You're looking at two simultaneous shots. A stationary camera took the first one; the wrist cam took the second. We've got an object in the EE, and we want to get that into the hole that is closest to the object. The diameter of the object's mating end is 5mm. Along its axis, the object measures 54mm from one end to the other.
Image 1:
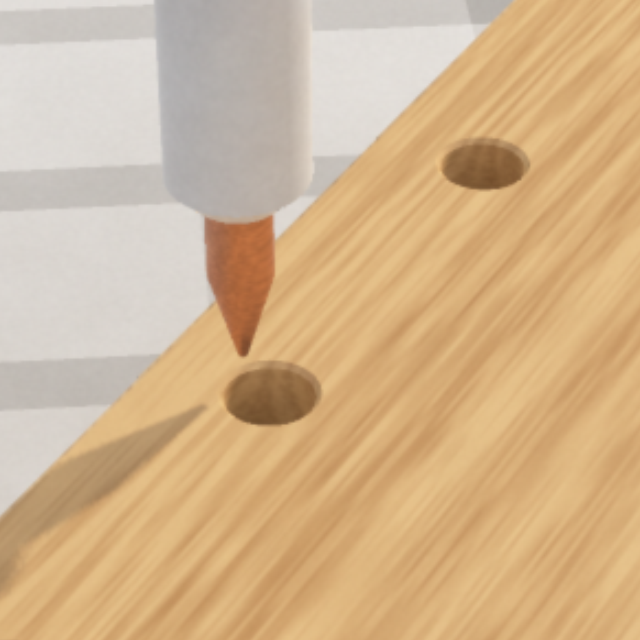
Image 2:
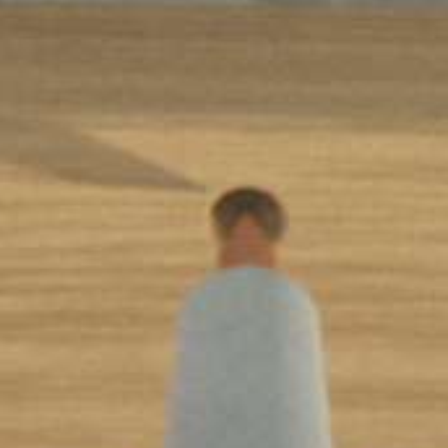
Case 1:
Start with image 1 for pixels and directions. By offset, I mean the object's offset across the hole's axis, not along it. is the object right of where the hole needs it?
no
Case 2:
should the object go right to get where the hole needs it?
yes
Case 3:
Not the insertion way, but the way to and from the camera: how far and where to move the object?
1 mm closer to the camera
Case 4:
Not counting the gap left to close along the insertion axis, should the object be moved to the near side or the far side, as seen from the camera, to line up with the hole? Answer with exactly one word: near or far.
near
